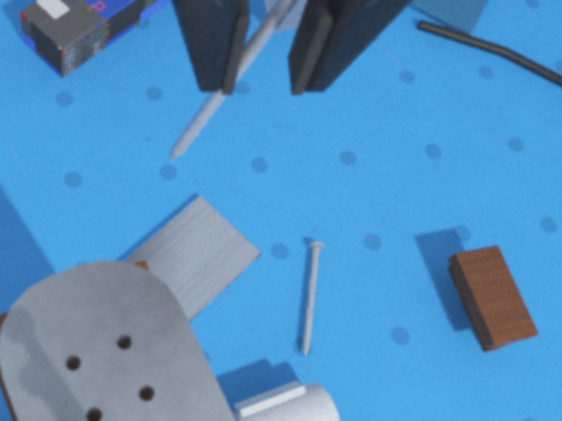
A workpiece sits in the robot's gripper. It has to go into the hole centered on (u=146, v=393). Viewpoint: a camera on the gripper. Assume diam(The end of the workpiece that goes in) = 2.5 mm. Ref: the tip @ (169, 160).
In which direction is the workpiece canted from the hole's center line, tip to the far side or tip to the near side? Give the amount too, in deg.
14 deg to the near side

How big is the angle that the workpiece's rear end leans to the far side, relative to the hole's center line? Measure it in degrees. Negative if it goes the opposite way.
14

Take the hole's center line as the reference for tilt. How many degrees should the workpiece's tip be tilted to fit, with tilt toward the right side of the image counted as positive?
15°

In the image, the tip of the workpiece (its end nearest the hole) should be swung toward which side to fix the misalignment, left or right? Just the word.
right

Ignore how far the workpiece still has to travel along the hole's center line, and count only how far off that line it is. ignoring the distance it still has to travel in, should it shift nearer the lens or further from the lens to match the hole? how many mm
nearer the lens, 39.0 mm

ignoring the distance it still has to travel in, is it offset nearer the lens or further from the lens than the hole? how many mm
further from the lens, 39.0 mm

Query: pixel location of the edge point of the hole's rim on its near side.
(143, 401)

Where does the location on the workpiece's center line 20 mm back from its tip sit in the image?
(223, 87)

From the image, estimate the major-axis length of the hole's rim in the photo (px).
16

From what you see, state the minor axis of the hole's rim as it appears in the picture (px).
16

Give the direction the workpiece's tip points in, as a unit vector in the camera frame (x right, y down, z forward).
[-0.39, 0.51, 0.77]

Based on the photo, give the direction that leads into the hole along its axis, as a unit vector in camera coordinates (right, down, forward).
[-0.08, 0.41, 0.91]

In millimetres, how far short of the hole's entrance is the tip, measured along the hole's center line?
Hard to tell from nearly end-on: roughly 8 to 22 mm. A look from the side would settle it.

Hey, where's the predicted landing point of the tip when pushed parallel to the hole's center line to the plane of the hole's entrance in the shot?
(162, 186)
